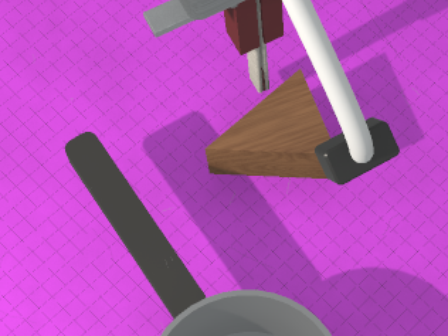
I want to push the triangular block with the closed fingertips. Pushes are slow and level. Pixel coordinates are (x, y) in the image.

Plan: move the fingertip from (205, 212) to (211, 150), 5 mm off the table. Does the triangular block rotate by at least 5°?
Yes
